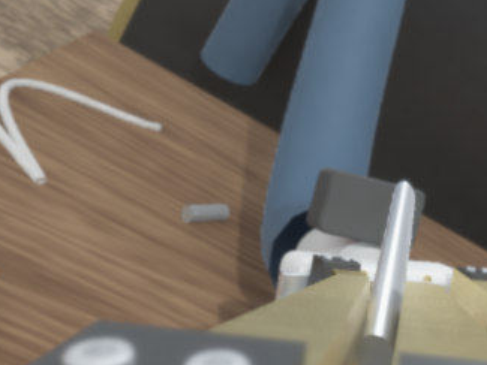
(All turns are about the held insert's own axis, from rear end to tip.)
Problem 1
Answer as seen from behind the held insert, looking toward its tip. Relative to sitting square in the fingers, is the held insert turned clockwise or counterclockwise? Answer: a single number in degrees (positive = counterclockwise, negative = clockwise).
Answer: 14.3
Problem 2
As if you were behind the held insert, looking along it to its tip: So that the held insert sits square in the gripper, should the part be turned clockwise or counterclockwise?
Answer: clockwise
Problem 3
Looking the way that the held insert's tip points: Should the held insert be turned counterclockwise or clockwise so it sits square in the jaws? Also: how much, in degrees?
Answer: clockwise, 14.3°
